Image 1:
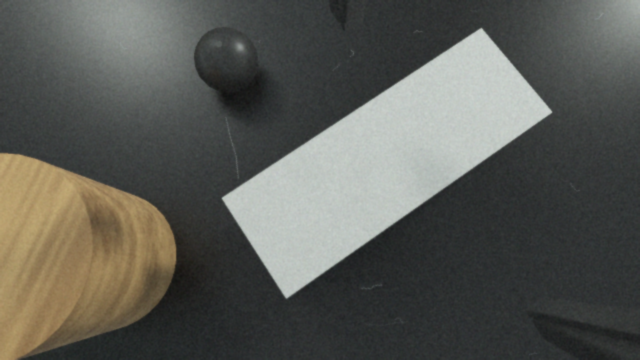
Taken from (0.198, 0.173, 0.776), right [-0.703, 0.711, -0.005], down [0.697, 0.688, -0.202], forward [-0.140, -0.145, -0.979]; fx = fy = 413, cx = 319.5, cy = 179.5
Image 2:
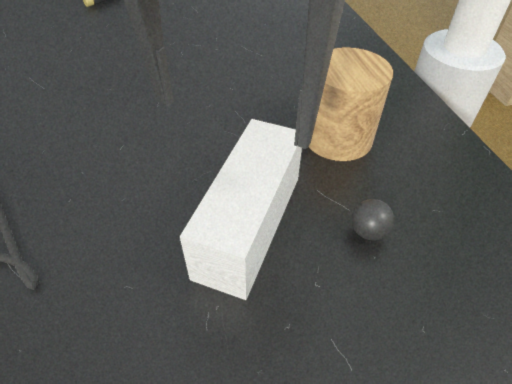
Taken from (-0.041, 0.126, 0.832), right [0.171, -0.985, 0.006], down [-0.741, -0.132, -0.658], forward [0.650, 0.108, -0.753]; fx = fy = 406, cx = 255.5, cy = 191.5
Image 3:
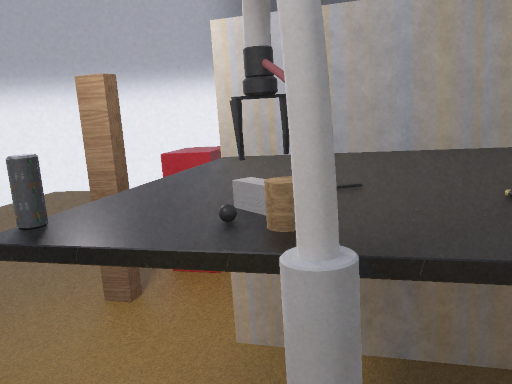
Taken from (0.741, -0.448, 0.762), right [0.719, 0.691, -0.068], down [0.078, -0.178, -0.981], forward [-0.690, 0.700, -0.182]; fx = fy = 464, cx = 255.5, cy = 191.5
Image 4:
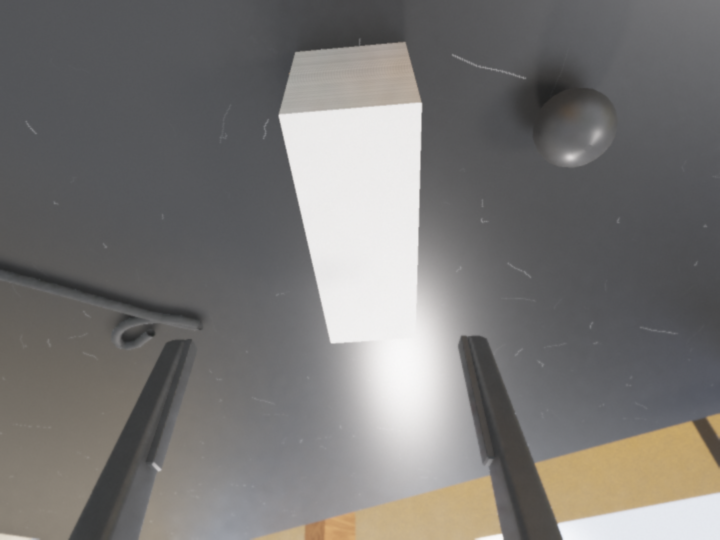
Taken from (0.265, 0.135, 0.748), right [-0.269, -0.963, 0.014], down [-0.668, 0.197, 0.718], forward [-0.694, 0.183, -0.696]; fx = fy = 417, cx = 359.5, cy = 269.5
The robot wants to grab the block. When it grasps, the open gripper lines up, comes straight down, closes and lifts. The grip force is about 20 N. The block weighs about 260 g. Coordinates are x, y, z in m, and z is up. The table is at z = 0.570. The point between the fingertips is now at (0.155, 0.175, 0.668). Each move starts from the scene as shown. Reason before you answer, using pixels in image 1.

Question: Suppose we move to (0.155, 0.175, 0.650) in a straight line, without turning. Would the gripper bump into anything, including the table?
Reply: Path of the gripper's tip: (437, 155) to (422, 170)
Height above the table: 0.098 m to 0.080 m
Nothing is in the way.
Answer: No.

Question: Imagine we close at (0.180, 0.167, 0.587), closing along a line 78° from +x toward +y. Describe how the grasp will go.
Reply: Open fingertips: (287, 148) and (396, 309)
Their height above the table: 0.017 m
Way in: clear.
The fingers overlap it by 0.037 m from their tips.
Width at the pads: 0.044 m
Once gripped, the pads press on it about 5° from head-on.
Weight: about 260 g
Center of mass: (380, 170), 0.028 m horizontally from the middle of where it's gripped
The pads can hold that.
Answer: It's held firmly, and lifts cleanly.

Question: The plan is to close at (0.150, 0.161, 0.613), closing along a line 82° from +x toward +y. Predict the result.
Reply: Open fingertips: (316, 78) and (454, 243)
Their height above the table: 0.043 m
Way in: clear.
The fingers overlap it by 0.012 m from their tips.
Width at the pads: 0.043 m
Once gripped, the pads press on it head-on.
Weight: about 260 g
Center of mass: (380, 170), 0.001 m horizontally from the middle of where it's gripped
The pads can hold that.
Answer: It's held firmly, and lifts cleanly.

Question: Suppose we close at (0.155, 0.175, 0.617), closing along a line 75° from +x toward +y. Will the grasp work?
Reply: Open fingertips: (344, 98) and (464, 290)
Their height above the table: 0.047 m
Way in: clear.
The fingers overlap it by 0.007 m from their tips.
Width at the pads: 0.043 m
Once gripped, the pads press on it head-on.
Weight: about 260 g
Center of mass: (380, 170), 0.002 m horizontally from the middle of where it's gripped
The pads can hold that.
Answer: Yes.

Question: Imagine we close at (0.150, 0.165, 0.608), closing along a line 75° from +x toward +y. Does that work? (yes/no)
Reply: Open fingertips: (335, 81) and (446, 260)
Their height above the table: 0.038 m
Way in: clear.
The fingers overlap it by 0.016 m from their tips.
Width at the pads: 0.044 m
Once gripped, the pads press on it about 5° from head-on.
Weight: about 260 g
Center of mass: (380, 170), 0.001 m horizontally from the middle of where it's gripped
The pads can hold that.
Answer: yes

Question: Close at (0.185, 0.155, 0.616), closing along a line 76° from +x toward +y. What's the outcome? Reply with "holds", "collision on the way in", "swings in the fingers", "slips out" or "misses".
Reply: Open fingertips: (256, 116) and (374, 306)
Their height above the table: 0.046 m
Way in: clear.
The fingers overlap it by 0.008 m from their tips.
Width at the pads: 0.043 m
Once gripped, the pads press on it head-on.
Weight: about 260 g
Center of mass: (380, 170), 0.035 m horizontally from the middle of where it's gripped
The pads can hold that.
Answer: holds
